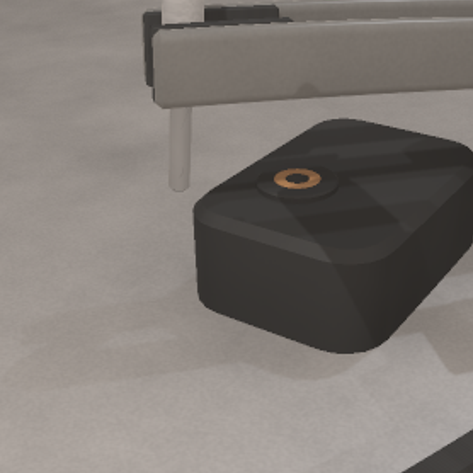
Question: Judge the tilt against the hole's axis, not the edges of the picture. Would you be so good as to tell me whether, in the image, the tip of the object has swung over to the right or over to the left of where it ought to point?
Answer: It has swung 4.6° over to the left.

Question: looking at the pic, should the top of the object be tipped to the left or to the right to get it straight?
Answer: left

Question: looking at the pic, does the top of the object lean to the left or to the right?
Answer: right

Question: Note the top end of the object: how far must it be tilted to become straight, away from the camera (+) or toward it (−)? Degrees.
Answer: 3.1°

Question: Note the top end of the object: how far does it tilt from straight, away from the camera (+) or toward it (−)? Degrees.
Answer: -3.1°

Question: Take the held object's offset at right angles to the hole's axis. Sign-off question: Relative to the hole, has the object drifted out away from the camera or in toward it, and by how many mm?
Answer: In toward the camera, 3 mm

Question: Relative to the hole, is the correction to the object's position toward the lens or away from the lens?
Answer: Away from the lens

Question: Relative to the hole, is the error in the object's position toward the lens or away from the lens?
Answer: Toward the lens

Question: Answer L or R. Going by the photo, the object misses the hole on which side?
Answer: L

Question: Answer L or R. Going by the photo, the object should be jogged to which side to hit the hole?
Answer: R
